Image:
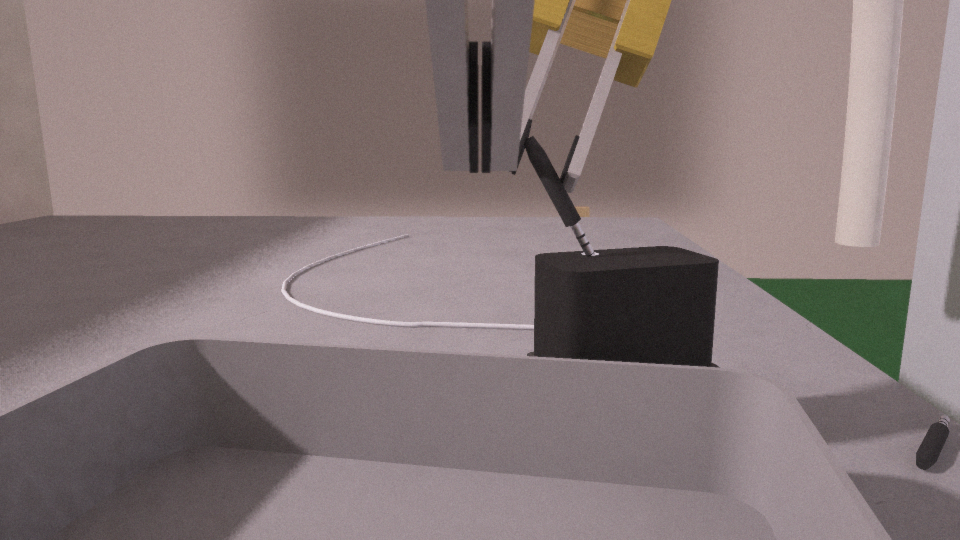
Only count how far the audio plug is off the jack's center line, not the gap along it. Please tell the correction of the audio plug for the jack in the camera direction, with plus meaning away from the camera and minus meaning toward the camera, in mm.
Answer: +5.9 mm

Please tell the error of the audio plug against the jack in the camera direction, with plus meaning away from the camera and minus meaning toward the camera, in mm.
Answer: -5.9 mm

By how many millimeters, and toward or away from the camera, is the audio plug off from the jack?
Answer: 5.9 mm toward the camera.

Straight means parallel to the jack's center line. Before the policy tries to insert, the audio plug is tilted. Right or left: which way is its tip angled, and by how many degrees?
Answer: Right, 29 degrees

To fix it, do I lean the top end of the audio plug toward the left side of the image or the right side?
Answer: Right side

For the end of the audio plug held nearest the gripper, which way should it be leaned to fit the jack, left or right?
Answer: right
